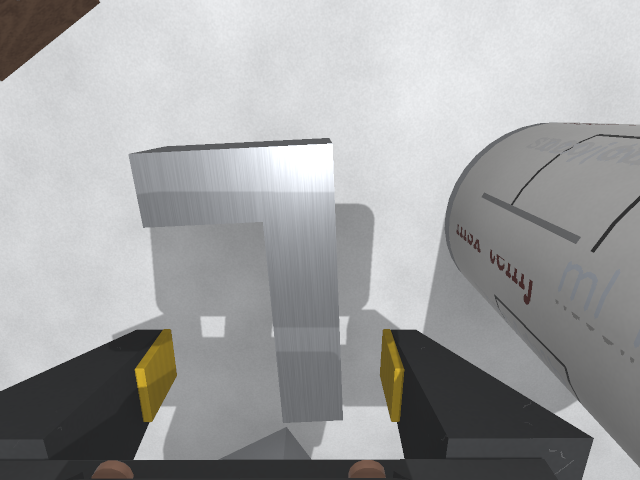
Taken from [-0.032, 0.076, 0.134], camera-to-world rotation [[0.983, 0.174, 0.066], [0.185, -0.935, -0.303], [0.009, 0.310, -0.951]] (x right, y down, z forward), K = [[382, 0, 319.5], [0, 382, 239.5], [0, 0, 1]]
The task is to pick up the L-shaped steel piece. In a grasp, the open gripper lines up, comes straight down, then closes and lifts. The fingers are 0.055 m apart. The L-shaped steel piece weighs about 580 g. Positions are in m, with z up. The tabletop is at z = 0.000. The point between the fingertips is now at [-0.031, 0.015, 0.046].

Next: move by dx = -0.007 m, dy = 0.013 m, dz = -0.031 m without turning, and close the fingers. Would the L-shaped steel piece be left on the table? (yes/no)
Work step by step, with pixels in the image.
Open fingertips: [188, 258] and [353, 259]
Their height above the table: 0.015 m
Way in: clear.
The fingers overlap it by 0.012 m from their tips.
Width at the pads: 0.020 m
Once gripped, the pads press on it head-on.
Weight: about 580 g
Center of mass: [281, 256], 0.007 m horizontally from the middle of where it's gripped
The pads can hold that.
Answer: no

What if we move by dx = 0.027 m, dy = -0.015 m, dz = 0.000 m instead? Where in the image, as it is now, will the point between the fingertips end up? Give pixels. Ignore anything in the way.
[362, 411]
